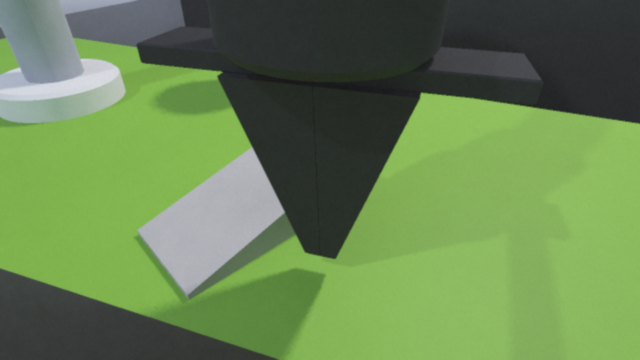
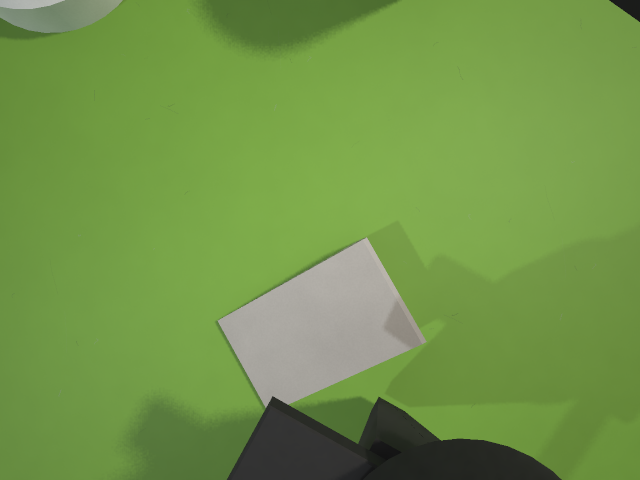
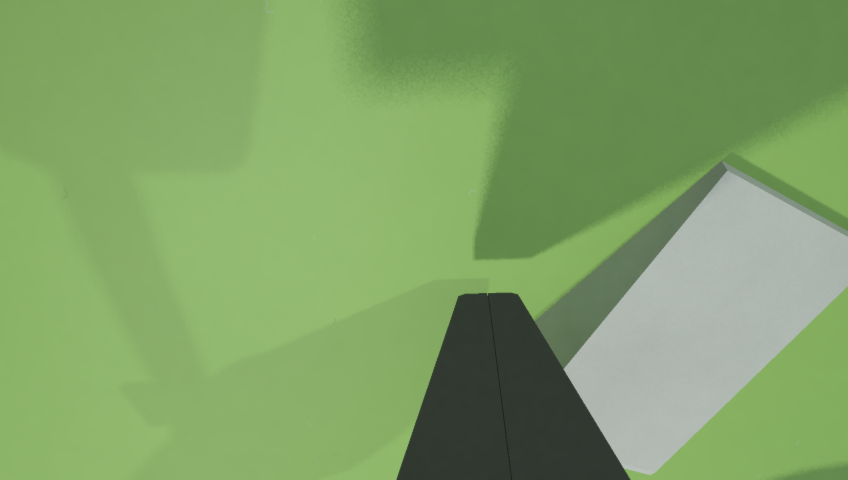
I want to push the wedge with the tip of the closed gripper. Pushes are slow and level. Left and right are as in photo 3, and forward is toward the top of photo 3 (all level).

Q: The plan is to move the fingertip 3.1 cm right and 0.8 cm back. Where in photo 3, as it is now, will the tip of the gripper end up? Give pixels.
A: (616, 321)

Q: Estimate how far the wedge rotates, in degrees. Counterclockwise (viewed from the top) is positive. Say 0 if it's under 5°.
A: -14
